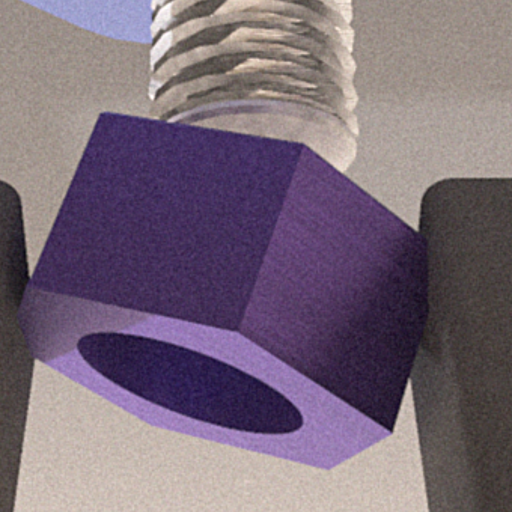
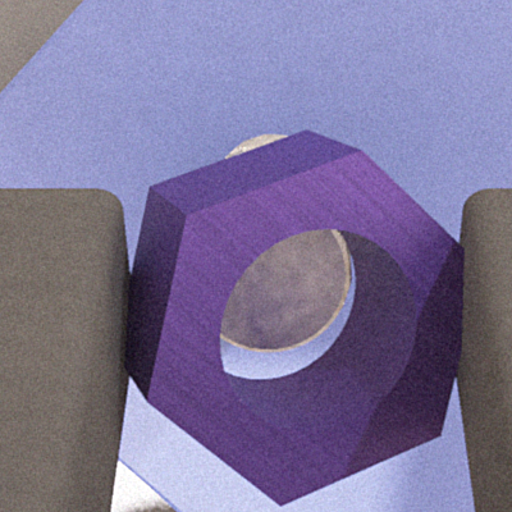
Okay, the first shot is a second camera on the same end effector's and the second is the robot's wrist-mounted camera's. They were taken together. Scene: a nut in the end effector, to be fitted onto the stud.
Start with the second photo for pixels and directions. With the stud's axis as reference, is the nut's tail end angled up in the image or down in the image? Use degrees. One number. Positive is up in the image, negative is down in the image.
0
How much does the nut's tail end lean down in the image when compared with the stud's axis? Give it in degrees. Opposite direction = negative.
0
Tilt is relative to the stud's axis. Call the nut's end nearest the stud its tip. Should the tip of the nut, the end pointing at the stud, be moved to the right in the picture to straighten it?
Yes
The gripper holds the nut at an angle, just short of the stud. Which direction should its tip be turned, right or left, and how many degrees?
Right, 19 degrees
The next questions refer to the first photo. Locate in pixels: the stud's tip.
(252, 158)
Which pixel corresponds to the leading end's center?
(250, 214)
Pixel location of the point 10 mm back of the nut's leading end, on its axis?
(190, 382)
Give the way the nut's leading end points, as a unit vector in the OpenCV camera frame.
[0.32, -0.86, 0.39]
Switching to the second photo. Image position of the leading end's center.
(268, 290)
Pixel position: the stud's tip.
(267, 275)
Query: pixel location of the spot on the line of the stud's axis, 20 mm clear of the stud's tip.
(260, 366)
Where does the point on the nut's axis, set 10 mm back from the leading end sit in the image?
(319, 330)
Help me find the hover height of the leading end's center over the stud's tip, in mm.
3.5
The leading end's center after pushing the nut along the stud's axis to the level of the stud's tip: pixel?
(269, 277)
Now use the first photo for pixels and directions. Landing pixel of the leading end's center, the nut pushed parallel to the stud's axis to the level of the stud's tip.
(250, 157)
